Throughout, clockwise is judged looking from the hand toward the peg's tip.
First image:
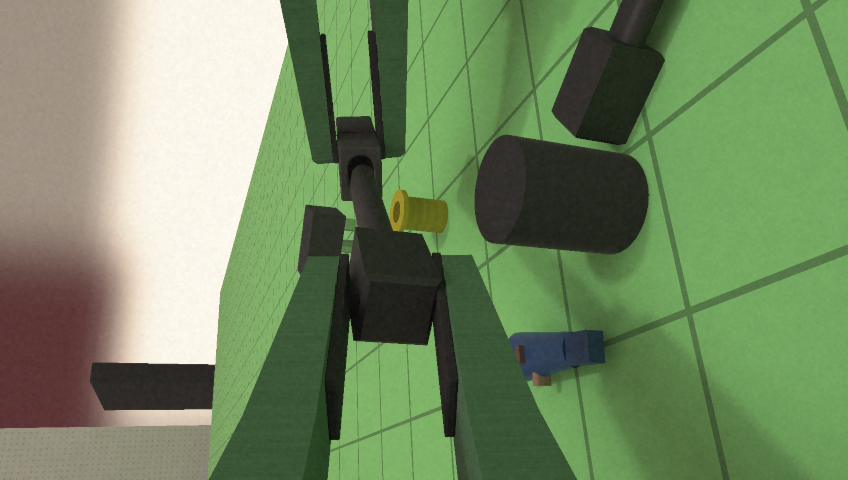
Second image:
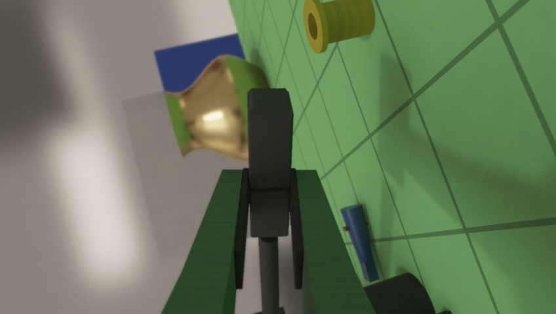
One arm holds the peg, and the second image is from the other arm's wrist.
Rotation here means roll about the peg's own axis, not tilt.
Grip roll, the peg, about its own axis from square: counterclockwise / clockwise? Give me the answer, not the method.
clockwise

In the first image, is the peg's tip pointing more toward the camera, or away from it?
away

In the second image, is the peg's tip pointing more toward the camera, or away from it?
toward
